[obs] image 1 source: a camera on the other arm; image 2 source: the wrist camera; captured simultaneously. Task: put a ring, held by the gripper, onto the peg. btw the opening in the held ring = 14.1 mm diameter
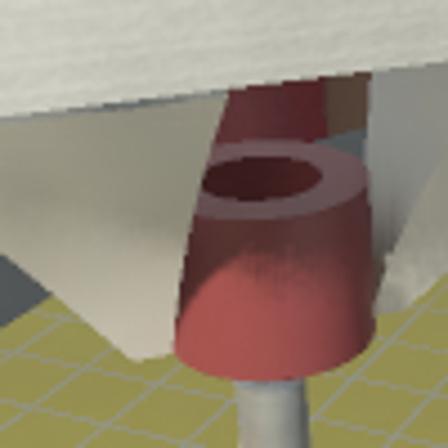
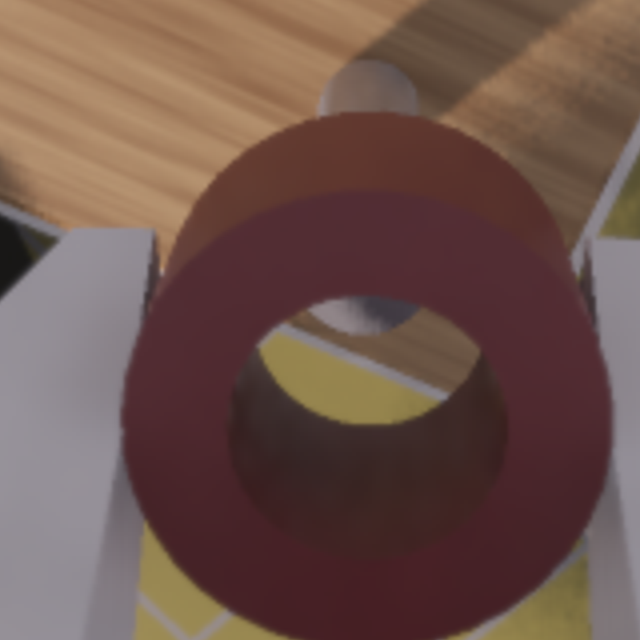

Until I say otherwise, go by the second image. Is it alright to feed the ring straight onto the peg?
Yes. It's lined up and straight, so guide it straight on.
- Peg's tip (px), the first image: (270,375)
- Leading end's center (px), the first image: (272,333)
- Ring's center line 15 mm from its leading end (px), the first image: (262,216)
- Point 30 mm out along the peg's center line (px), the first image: (249,137)
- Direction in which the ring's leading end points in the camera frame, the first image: [0.00, 0.84, 0.55]
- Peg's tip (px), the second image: (363,267)
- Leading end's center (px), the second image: (370,314)
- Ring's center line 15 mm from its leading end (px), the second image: (368,400)
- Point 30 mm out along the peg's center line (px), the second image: (358,440)
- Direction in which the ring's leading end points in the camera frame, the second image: [0.00, -0.35, 0.94]
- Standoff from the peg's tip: 6.1 mm
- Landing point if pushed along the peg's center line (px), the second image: (370,285)
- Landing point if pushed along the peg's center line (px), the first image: (276,378)
